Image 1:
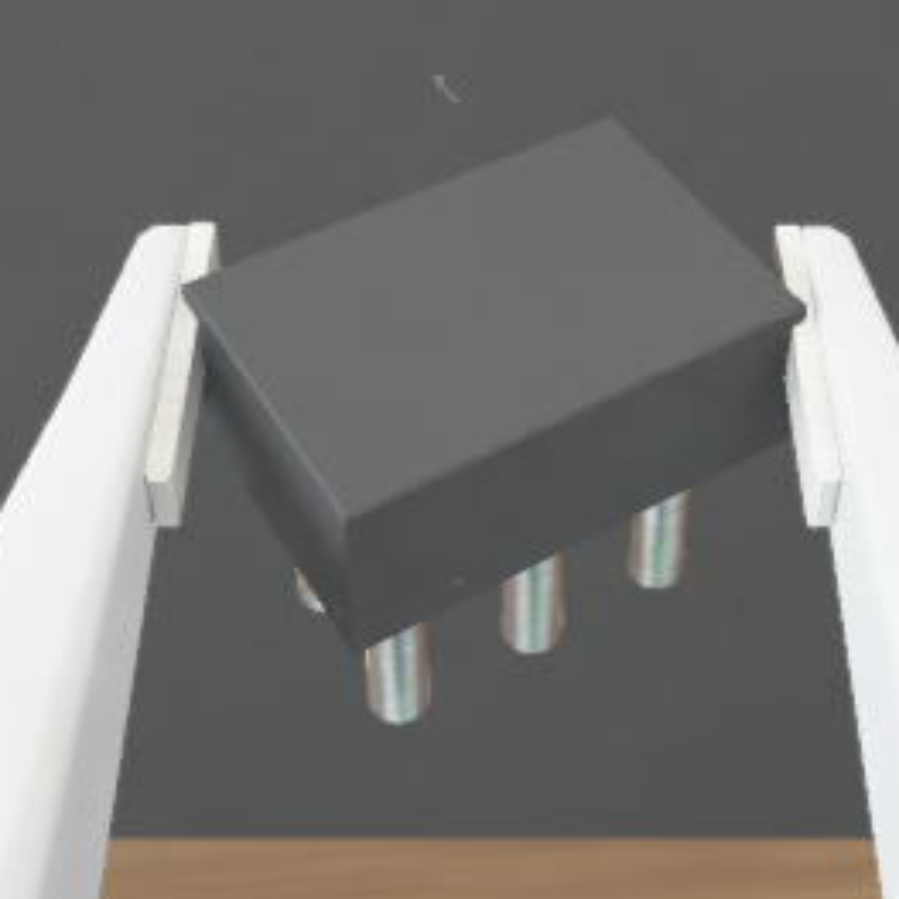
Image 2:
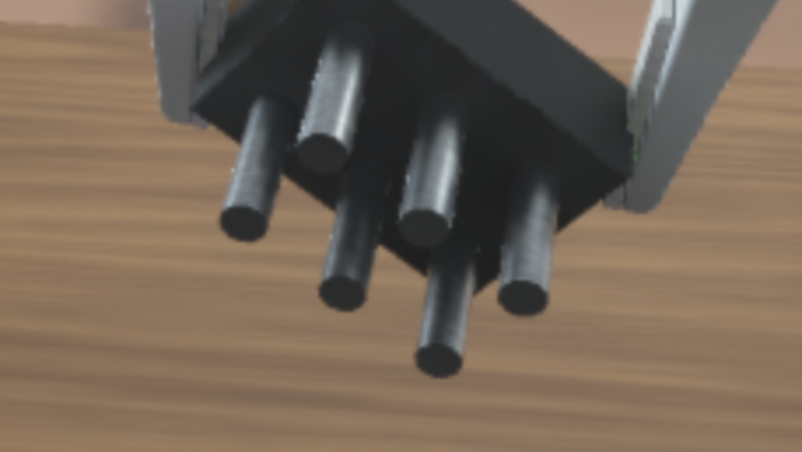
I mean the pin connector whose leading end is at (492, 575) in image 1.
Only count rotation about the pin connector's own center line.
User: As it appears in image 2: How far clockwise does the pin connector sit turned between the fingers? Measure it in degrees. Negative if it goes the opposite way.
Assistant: +31
